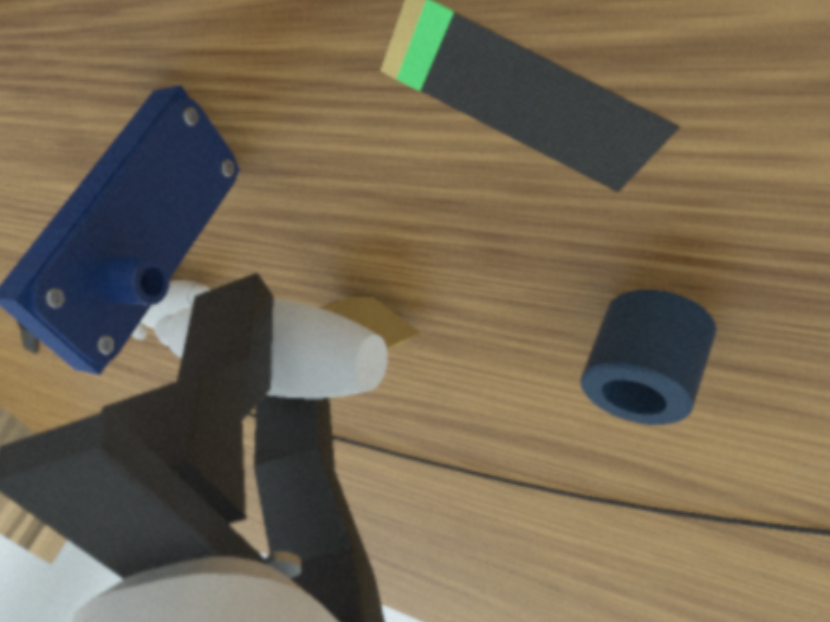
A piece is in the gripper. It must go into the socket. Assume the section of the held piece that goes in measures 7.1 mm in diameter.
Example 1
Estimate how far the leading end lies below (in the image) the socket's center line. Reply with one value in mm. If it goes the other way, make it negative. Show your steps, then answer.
Leading end at x=162, y=328, socket at x=152, y=282
Gap along the axis ≈ 13.4 mm
Pushed straight in, it lands at x=127, y=324
Its miss has a component of 44.4 px down in the image
Scale that way ≈ 4.09 px/mm
Offset = 44.4 / 4.09 = 10.9 mm
So: +10.9
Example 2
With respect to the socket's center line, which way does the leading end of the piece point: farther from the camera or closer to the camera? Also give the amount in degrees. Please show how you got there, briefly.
If it were straight, the piece would be seen about 39° from end-on
It's seen about 41° from end-on
Its back end leans 41 - 39 = 2° farther from the camera, so its leading end points closer to the camera
So: 2° closer
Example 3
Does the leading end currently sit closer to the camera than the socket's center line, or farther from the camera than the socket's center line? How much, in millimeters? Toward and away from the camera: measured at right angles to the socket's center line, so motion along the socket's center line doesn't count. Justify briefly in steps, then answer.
Leading end at x=162, y=328, socket at x=152, y=282
Gap along the axis ≈ 13.4 mm
Pushed straight in, it lands at x=127, y=324
Its miss has a component of 21.8 px closer to the camera
Scale that way ≈ 3.32 px/mm
Offset = 21.8 / 3.32 = 6.6 mm
So: 6.6 mm closer
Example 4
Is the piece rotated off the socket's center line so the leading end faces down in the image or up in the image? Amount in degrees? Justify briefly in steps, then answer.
Leading end at x=162, y=328
50 mm back along its center line: x=337, y=357
If it were straight, that would be at x=332, y=351
The difference has a component of 6.0 px down in the image
At about 5.33 px/mm, that's 6.0 / 5.33 = 1.1 mm
Its back end leans asin(1.1 / 50) = 1° that way, so its leading end points up in the image
So: 1° up
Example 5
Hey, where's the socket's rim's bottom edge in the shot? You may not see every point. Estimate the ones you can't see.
x=151, y=296
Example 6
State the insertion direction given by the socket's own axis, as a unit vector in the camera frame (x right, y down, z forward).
[-0.75, -0.12, 0.65]
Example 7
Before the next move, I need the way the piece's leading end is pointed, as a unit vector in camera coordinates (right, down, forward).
[-0.77, -0.14, 0.63]
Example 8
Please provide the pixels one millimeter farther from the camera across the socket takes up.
3.2
